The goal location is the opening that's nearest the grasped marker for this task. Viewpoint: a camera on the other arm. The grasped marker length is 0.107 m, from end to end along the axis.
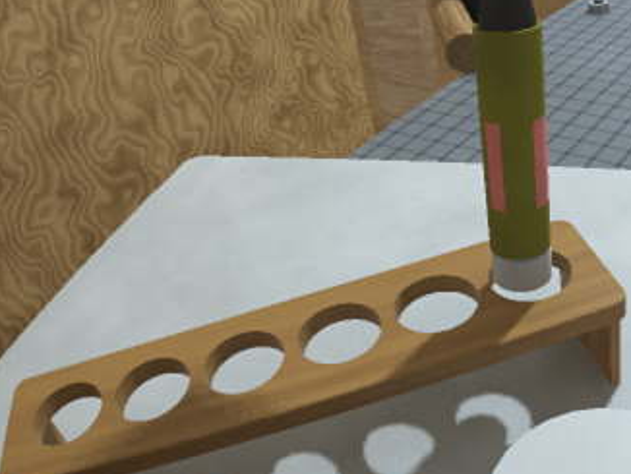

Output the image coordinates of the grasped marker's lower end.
[522, 277]
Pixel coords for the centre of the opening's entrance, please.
[530, 273]
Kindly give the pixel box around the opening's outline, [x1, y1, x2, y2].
[488, 247, 572, 301]
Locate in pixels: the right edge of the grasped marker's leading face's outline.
[548, 275]
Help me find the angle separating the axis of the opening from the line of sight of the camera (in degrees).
51
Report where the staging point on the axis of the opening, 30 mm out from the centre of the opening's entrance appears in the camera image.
[520, 182]
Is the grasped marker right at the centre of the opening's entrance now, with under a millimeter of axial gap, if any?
yes
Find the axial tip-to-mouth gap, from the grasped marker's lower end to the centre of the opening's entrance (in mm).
1.0
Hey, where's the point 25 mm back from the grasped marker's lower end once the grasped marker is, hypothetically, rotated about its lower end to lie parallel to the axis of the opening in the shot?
[513, 202]
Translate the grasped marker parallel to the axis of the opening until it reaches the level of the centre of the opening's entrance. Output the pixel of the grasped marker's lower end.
[522, 280]
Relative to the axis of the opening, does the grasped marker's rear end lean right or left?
right
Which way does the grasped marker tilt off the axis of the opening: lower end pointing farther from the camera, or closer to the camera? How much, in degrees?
6 degrees closer
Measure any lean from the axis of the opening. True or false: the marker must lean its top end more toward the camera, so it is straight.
True
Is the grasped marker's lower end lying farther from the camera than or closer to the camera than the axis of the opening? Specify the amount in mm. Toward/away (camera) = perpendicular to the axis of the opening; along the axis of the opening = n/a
2.8 mm closer
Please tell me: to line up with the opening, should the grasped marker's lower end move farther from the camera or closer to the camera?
farther
